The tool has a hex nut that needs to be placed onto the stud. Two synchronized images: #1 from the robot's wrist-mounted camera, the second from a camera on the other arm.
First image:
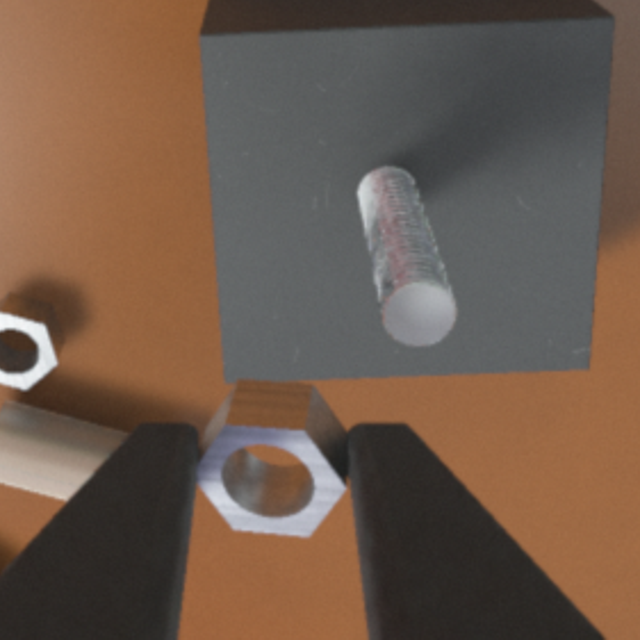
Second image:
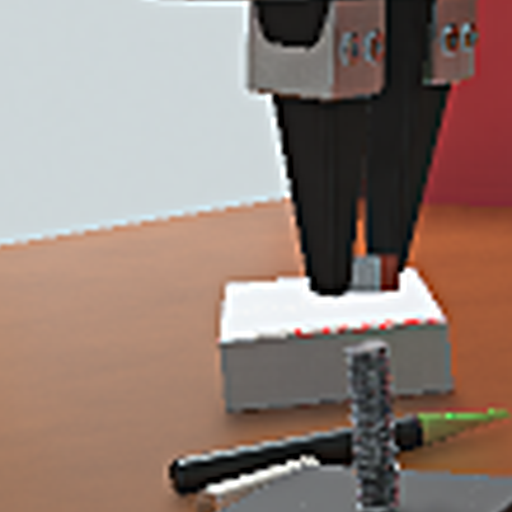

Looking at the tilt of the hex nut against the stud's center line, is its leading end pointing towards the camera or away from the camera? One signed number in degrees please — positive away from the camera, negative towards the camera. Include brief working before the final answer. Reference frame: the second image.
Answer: If it were straight, the hex nut would be seen about 80° from end-on
It's seen about 91° from end-on
Its rear end leans 91 - 80 = 11° away from the camera, so its leading end points towards the camera
Final answer: -11

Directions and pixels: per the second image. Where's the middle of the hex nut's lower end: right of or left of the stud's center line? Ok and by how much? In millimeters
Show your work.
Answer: Leading end at (359, 293), stud at (366, 345)
Gap along the axis ≈ 6.5 mm
Pushed straight on, it lands at (362, 327)
Its miss has a component of 2.9 px left
Scale that way ≈ 5.45 px/mm
Offset = 2.9 / 5.45 = 0.5 mm
Final answer: Left, 0.5 mm

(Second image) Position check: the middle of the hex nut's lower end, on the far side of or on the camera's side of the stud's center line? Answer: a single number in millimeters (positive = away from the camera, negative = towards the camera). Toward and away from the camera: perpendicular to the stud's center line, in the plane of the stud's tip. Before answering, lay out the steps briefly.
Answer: The second image: leading end at (359, 293), stud at (366, 345)
The first image: leading end at (279, 430), stud at (419, 315)
Let g be the gap along the axis, d the offset away from the second image's camera, and s the offset to the right in the second image
s ≈ -0.5 mm
In the second image it looks 9.8 mm out along the axis: 0.98 g + 0.2 d = 9.8
In the first image it looks -16.5 mm across the axis (right is positive): -0.97 d - 0.26 s = -16.5
Solving: g = 6.5 mm, d = 17.1 mm
Final answer: 17.1

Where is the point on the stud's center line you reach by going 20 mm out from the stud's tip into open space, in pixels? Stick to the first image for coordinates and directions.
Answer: (453, 445)

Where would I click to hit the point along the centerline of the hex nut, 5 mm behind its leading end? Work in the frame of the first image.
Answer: (270, 467)

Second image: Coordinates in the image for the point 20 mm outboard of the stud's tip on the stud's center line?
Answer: (358, 234)

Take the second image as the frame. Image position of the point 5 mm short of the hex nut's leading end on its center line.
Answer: (358, 267)

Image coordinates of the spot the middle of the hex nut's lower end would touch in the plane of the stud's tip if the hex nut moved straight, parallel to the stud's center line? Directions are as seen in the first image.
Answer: (278, 390)
